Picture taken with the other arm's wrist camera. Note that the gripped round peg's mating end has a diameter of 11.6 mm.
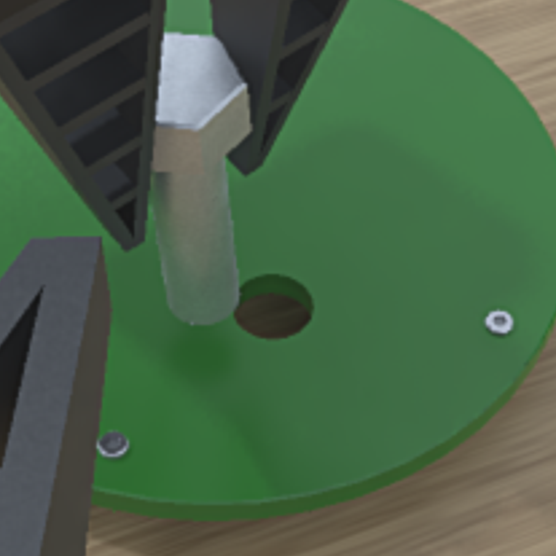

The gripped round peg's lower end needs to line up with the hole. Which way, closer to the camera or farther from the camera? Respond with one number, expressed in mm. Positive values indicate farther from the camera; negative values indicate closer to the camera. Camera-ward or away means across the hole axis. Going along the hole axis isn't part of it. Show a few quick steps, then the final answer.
Tip at (203, 296), hole at (272, 306)
Gap along the axis ≈ 7.9 mm
Pushed straight in, it lands at (204, 325)
Its miss has a component of 19.4 px closer to the camera
Scale that way ≈ 4.85 px/mm
Offset = 19.4 / 4.85 = 4.0 mm
=> 4.0
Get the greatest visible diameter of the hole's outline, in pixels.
82
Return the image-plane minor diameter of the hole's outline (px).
65
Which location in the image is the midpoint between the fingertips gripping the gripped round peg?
(185, 197)
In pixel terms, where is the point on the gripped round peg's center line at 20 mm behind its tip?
(192, 215)
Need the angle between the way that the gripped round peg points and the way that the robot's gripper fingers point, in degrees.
8
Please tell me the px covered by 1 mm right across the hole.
6.0
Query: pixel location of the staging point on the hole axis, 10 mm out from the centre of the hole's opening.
(273, 268)
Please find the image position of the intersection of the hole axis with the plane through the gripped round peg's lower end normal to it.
(273, 276)
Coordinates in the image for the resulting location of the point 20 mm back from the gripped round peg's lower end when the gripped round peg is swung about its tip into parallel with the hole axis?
(201, 214)
